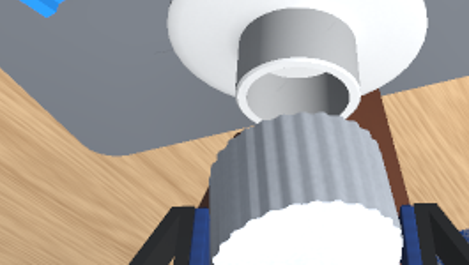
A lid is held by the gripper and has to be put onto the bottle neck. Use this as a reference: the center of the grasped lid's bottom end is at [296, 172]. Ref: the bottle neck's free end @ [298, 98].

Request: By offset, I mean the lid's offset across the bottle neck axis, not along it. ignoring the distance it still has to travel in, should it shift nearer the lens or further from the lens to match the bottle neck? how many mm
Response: nearer the lens, 1.7 mm

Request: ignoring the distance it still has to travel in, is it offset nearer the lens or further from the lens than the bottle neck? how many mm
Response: further from the lens, 1.7 mm

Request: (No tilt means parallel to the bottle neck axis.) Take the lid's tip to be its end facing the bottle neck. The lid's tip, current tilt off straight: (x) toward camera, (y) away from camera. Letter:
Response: y

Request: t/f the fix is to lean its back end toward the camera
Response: false

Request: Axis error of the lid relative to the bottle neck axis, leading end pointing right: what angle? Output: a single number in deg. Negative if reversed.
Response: -7
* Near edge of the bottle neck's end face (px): [297, 61]
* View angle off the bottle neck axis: 57 degrees
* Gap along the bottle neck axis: 13.3 mm
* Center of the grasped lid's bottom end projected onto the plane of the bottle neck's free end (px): [296, 104]
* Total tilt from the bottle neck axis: 10 degrees
